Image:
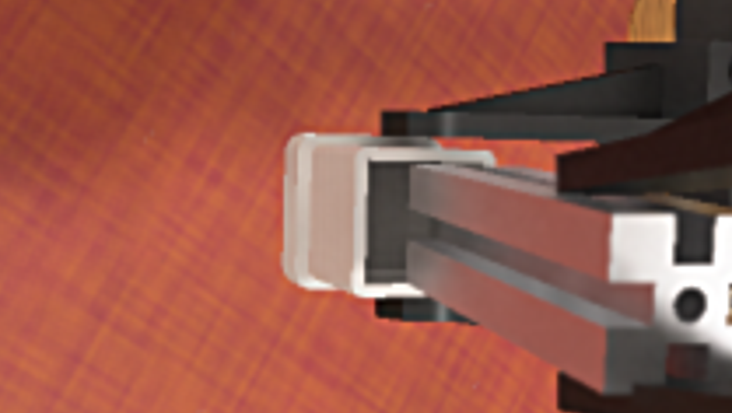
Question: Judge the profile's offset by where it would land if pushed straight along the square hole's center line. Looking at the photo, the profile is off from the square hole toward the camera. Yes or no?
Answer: No
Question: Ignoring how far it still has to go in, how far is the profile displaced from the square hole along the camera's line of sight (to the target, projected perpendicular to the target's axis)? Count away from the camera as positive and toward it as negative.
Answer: +5 mm
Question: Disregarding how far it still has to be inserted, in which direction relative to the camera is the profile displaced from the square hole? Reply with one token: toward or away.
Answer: away
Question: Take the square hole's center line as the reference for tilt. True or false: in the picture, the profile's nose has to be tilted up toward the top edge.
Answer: False
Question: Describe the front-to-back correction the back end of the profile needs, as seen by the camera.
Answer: Leaning away from the camera
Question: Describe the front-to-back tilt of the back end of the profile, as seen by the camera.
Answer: Leaning toward the camera
